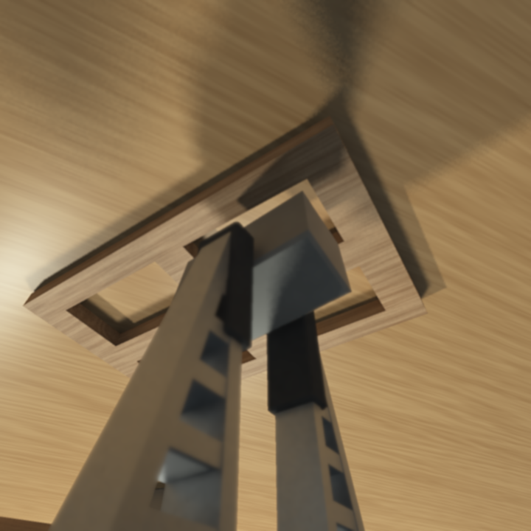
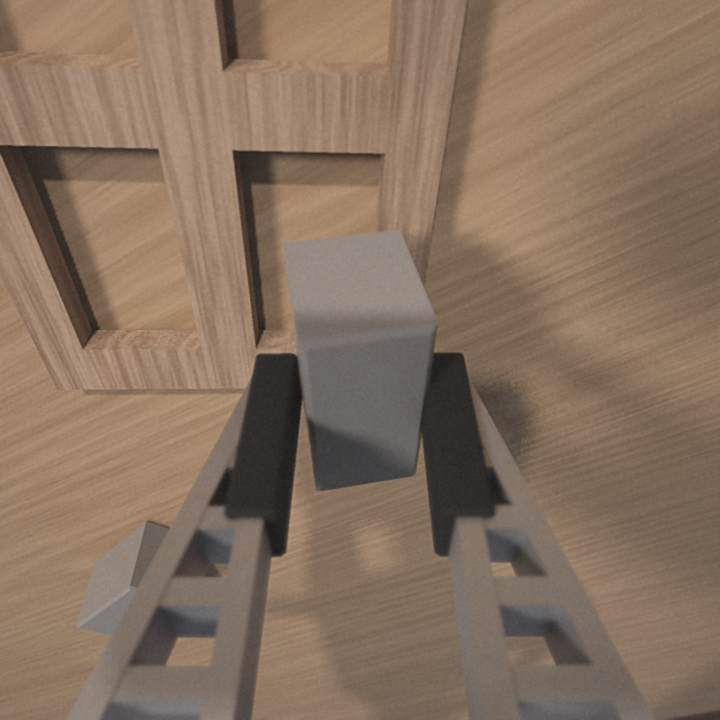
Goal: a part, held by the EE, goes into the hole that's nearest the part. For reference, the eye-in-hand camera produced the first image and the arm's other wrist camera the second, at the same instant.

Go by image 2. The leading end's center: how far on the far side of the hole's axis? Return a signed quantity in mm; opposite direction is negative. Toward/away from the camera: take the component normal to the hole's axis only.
3.3

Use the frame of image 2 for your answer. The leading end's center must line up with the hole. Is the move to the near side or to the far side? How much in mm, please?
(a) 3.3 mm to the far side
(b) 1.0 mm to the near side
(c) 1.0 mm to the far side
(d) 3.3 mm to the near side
d

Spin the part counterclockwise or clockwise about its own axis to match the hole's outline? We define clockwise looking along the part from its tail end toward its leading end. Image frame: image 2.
Clockwise

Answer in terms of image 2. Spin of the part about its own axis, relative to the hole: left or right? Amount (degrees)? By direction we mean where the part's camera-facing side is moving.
3° left

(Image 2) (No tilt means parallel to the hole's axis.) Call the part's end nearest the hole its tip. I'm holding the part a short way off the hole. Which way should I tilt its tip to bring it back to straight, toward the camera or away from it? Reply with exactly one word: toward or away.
away

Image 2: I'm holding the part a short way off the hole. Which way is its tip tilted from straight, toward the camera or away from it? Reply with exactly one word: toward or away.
toward

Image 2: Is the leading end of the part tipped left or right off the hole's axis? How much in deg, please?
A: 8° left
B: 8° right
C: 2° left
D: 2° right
A

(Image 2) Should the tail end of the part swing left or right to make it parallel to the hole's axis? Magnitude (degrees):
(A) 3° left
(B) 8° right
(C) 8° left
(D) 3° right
C
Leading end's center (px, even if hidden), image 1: [261, 251]
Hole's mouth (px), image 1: [262, 244]
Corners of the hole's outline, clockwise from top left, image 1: [182, 246], [306, 178], [344, 241], [228, 294]
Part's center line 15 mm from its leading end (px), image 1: [258, 284]
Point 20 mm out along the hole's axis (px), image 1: [262, 290]
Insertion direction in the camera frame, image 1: [0.01, -0.64, 0.77]
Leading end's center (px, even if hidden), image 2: [343, 321]
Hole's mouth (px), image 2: [311, 265]
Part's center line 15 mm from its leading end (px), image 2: [359, 386]
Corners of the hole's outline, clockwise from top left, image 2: [232, 150], [385, 153], [369, 349], [256, 349]
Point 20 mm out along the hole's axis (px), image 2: [309, 337]
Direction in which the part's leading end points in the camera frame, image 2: [-0.18, -0.72, 0.67]
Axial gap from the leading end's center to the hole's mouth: 12.2 mm
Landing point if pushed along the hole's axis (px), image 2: [342, 279]
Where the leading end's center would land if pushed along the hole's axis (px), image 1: [261, 225]

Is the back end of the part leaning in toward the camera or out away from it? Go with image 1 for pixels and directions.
toward

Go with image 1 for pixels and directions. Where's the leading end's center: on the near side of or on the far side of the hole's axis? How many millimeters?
6.5 mm to the near side

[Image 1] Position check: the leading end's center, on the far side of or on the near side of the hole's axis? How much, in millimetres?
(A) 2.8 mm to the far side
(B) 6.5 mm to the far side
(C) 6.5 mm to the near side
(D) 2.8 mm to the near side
C
